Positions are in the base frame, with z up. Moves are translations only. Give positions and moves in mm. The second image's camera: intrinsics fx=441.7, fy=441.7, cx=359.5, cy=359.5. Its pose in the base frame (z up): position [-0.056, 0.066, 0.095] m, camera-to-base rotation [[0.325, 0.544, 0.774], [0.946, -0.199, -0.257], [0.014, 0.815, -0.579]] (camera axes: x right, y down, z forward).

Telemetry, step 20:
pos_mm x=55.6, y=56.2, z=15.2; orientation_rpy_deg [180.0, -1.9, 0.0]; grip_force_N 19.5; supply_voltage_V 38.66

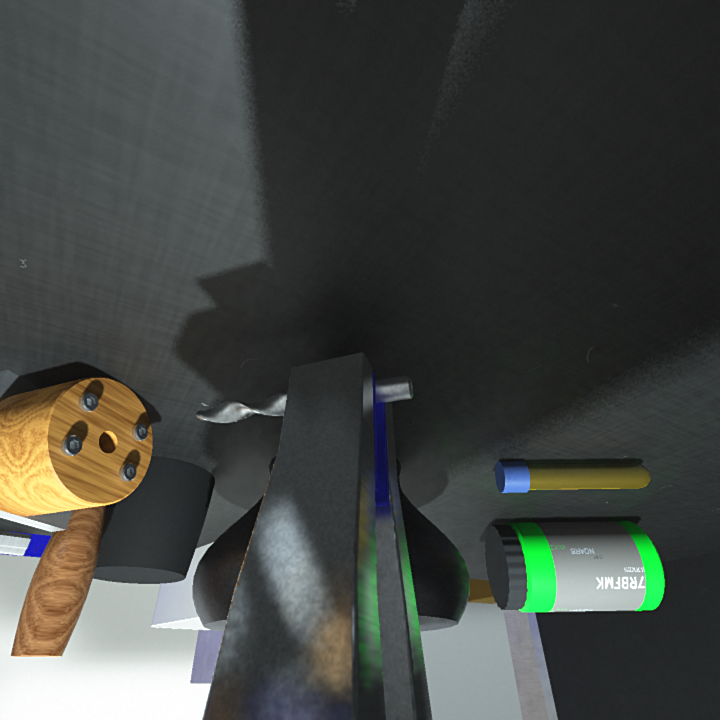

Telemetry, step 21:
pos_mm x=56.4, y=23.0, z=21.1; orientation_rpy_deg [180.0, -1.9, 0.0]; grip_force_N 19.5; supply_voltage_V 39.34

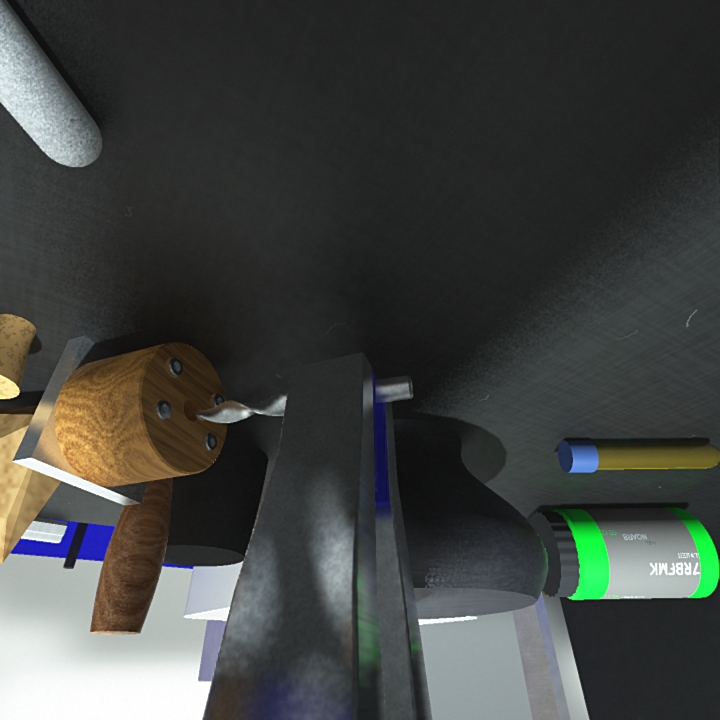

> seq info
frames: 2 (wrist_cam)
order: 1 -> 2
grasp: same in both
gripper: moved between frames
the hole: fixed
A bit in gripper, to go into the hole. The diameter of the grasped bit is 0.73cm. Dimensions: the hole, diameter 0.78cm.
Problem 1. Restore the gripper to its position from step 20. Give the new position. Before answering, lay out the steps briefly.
Now at x=56.4, y=23.0, z=21.1
Move by x=-0.8, y=33.2, z=-5.9
x: 56.4 - 0.8 = 55.6
y: 23.0 + 33.2 = 56.2
z: 21.1 - 5.9 = 15.2
Final answer: x=55.6, y=56.2, z=15.2
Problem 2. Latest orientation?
[180.0, -1.9, 0.0]
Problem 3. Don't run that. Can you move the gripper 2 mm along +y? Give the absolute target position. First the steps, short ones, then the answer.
Now at x=56.4, y=23.0, z=21.1
Move by x=0.0, y=2.0, z=0.0
x: 56.4 + 0.0 = 56.4
y: 23.0 + 2.0 = 25.0
z: 21.1 + 0.0 = 21.1
Final answer: x=56.4, y=25.0, z=21.1
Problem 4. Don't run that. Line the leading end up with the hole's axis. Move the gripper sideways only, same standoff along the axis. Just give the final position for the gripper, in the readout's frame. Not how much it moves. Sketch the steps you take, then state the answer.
Now at x=56.4, y=23.0, z=21.1
Move by x=-2.0, y=0.0, z=-1.6
x: 56.4 - 2.0 = 54.4
y: 23.0 + 0.0 = 23.0
z: 21.1 - 1.6 = 19.5
Final answer: x=54.4, y=23.0, z=19.5
